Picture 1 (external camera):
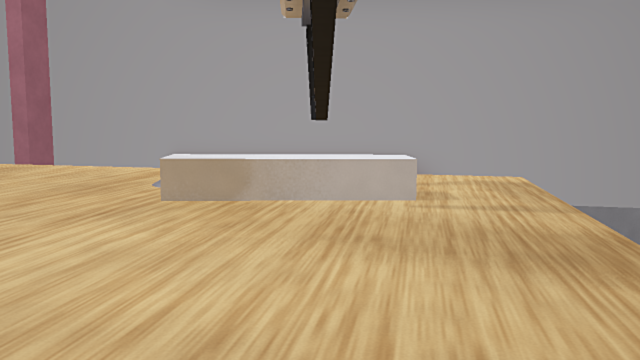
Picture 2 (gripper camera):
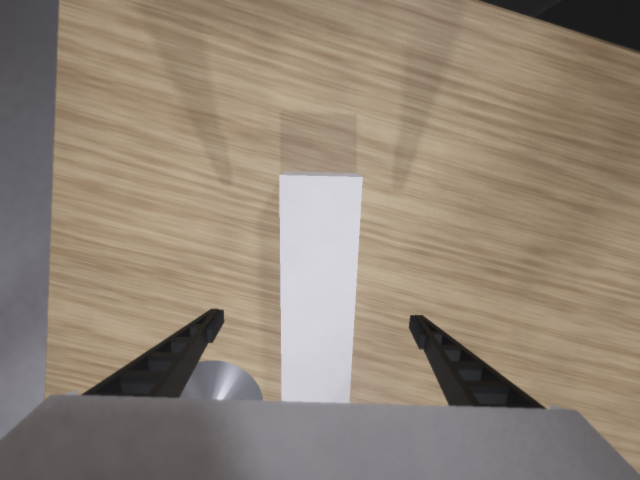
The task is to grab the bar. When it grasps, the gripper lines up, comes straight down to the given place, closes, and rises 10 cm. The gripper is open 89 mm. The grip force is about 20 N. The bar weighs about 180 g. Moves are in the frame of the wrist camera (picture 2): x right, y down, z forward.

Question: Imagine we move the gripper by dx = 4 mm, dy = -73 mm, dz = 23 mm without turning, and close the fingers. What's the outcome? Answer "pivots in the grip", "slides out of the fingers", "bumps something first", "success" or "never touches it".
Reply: success
